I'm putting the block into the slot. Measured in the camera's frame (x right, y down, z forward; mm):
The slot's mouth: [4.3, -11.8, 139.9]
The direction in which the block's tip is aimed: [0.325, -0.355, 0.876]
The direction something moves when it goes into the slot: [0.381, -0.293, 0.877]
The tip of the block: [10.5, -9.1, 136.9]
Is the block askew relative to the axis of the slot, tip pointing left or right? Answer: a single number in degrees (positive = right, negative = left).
-3
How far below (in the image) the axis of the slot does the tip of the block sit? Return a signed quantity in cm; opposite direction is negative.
0.2
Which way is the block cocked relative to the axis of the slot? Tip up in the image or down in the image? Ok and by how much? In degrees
3° up
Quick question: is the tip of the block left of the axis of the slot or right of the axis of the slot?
Right
